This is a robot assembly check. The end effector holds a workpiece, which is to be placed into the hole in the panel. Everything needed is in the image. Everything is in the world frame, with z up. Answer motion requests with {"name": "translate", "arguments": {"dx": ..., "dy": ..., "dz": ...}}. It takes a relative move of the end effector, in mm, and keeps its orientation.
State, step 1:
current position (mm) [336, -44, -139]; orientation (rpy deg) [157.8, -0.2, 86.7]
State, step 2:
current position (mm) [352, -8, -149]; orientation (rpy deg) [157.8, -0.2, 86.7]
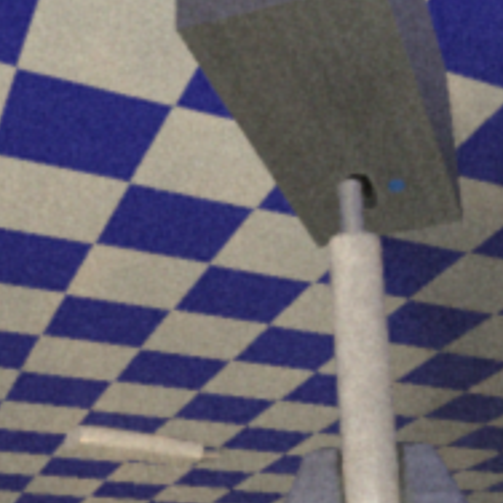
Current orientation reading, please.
[157.8, -0.2, 86.7]
